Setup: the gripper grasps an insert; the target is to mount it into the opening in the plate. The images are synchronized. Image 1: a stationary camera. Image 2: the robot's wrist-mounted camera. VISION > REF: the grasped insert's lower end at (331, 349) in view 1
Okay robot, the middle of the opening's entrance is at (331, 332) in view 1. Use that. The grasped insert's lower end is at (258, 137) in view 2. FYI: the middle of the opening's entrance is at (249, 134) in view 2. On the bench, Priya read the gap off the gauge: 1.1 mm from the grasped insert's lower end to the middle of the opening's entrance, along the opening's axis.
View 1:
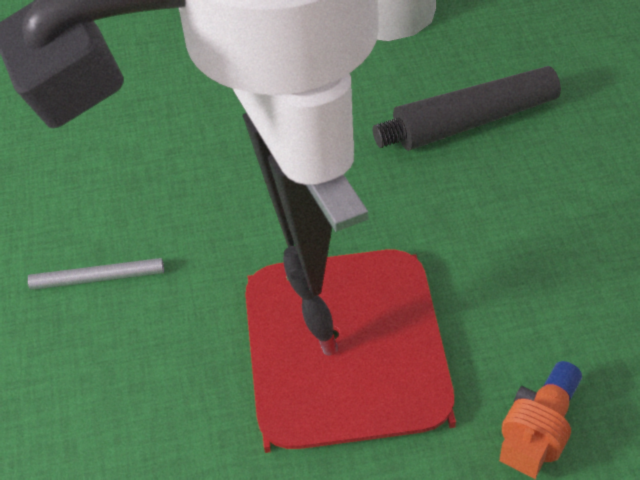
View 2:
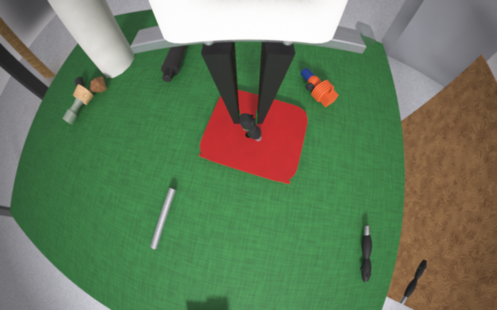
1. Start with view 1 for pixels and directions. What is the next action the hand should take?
Tilt the insert's top 12° right and 8° toward the camera, pivoting on its bottom. Shift the insert 0.8 mm right and 11.8 mm away from the camera. Then guide it straight in.
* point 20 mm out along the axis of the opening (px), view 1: (329, 311)
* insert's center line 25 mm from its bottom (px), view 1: (318, 319)
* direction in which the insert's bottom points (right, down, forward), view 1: [0.27, 0.71, 0.65]
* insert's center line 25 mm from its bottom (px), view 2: (254, 132)
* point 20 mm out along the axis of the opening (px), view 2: (249, 127)
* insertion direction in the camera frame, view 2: [0.00, 0.31, 0.95]
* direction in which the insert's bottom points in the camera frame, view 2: [0.20, 0.16, 0.97]
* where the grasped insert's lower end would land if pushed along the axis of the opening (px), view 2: (258, 138)
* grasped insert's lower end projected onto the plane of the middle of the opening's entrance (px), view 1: (331, 351)
